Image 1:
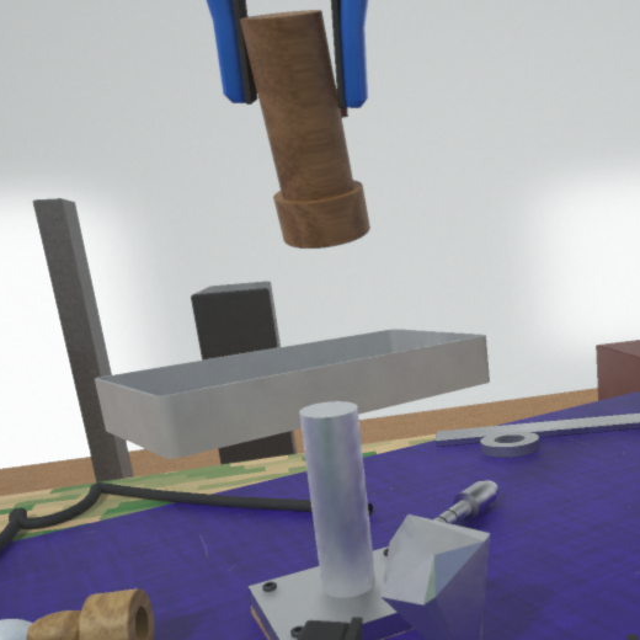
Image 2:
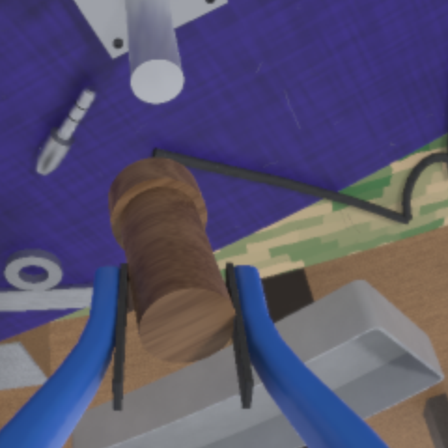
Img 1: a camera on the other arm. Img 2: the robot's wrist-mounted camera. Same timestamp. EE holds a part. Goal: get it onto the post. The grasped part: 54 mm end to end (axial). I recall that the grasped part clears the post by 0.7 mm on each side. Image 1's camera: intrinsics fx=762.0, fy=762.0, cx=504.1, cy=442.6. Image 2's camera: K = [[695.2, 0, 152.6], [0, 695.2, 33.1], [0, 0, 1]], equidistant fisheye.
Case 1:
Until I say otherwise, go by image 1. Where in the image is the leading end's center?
[327, 234]
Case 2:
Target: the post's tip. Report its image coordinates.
[328, 409]
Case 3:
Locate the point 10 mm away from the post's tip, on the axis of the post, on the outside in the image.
[324, 376]
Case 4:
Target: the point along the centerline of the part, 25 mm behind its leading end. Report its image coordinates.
[307, 140]
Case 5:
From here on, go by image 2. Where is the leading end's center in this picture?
[153, 197]
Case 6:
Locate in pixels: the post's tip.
[157, 81]
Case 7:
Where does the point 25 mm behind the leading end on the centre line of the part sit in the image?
[167, 249]
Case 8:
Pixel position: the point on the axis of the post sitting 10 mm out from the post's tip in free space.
[159, 99]
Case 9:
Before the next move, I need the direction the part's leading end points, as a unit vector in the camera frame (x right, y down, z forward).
[-0.13, -0.27, 0.96]
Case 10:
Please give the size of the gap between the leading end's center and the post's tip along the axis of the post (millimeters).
49.6 mm
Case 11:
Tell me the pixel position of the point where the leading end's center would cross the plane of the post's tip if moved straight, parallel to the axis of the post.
[142, 91]
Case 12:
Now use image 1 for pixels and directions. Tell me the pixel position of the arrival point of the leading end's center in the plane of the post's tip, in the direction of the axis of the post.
[346, 405]
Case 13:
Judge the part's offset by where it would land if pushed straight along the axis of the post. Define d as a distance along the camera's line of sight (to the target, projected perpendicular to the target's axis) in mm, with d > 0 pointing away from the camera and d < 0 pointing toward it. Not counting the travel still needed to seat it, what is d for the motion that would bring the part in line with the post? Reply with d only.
-2.6
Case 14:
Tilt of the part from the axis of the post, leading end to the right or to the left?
right
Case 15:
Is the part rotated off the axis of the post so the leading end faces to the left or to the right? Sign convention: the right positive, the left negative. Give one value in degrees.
6
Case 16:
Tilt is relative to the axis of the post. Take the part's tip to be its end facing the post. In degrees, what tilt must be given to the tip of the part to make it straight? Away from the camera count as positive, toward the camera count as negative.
-13°
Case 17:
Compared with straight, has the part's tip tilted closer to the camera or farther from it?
Farther from the camera.
